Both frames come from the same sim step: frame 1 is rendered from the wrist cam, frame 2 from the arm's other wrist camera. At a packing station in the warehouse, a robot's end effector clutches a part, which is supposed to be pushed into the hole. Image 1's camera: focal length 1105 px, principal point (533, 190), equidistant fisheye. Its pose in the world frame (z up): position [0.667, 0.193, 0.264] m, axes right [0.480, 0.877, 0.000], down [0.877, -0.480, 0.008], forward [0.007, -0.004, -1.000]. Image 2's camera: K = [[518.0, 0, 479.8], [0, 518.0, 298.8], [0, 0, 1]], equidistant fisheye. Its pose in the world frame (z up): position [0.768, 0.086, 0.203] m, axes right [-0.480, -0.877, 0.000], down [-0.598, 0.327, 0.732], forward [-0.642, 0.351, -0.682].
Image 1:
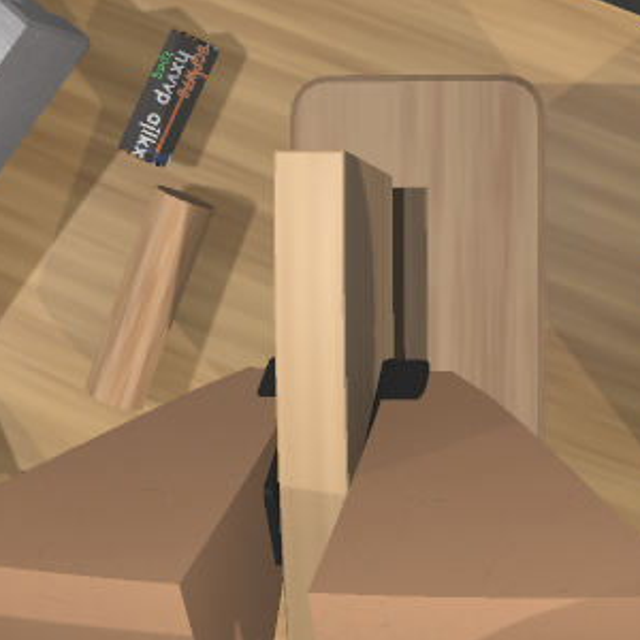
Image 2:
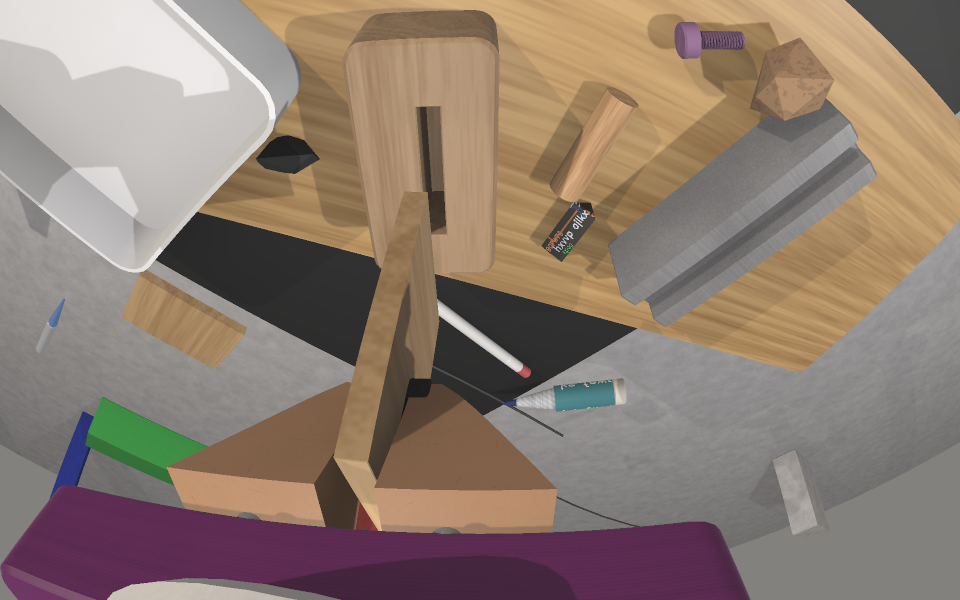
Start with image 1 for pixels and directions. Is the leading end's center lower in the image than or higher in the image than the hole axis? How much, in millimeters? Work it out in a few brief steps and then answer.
Leading end at (373, 349), hole at (406, 329)
Gap along the axis ≈ 45.9 mm
Pushed straight in, it lands at (405, 316)
Its miss has a component of 14.0 px toward the top of the picture
Scale that way ≈ 4.77 px/mm
Offset = 14.0 / 4.77 = 2.9 mm
Answer: higher, 2.9 mm

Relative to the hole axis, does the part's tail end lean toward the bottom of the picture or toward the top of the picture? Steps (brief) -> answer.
Leading end at (373, 349)
50 mm back along its center line: (343, 400)
If it were straight, that would be at (314, 410)
The difference has a component of 10.5 px toward the top of the picture
At about 8.01 px/mm, that's 10.5 / 8.01 = 1.3 mm
Its tail end leans asin(1.3 / 50) = 1° that way, so its leading end points toward the bottom of the picture
Answer: up

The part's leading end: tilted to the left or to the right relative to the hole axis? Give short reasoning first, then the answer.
Leading end at (373, 349)
50 mm back along its center line: (343, 400)
If it were straight, that would be at (314, 410)
The difference has a component of 28.8 px to the right
At about 8.04 px/mm, that's 28.8 / 8.04 = 3.6 mm
Its tail end leans asin(3.6 / 50) = 4° that way, so its leading end points to the left
Answer: left
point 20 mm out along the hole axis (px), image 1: (394, 343)
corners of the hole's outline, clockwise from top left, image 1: (385, 187), (425, 187), (428, 467), (388, 467)
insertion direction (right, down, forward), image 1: [0.00, -0.01, 1.00]
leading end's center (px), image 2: (423, 263)
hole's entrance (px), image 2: (432, 176)
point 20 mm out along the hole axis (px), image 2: (428, 207)
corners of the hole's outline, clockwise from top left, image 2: (416, 107), (439, 107), (446, 235), (426, 235)
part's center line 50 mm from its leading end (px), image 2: (396, 399)
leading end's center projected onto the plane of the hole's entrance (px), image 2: (433, 182)

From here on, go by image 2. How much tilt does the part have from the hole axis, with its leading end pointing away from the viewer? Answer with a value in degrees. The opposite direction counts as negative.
-2

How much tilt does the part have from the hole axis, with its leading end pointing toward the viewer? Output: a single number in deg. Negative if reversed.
2
